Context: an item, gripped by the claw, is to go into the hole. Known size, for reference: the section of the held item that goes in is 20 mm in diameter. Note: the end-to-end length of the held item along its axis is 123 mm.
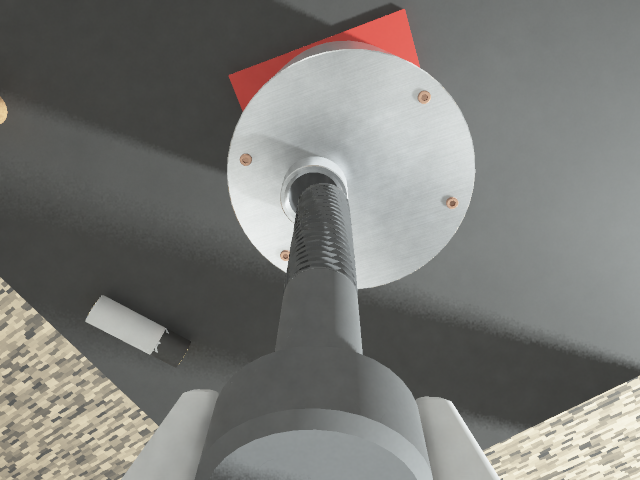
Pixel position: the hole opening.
(314, 198)
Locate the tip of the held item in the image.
(323, 206)
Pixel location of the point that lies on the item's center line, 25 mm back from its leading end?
(322, 235)
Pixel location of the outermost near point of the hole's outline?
(315, 173)
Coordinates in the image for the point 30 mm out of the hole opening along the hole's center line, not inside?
(311, 226)
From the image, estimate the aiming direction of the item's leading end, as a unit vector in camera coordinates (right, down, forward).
[0.02, -0.44, 0.90]
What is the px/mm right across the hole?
2.6
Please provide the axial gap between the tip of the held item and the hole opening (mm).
10
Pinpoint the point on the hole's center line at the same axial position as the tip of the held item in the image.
(313, 207)
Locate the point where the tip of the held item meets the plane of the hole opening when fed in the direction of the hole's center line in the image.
(323, 198)
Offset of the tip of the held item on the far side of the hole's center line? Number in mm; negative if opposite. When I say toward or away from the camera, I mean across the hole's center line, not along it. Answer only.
0
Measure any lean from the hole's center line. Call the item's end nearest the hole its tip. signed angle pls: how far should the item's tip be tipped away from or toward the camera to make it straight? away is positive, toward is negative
+3°
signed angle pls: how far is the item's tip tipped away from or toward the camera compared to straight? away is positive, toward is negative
-3°
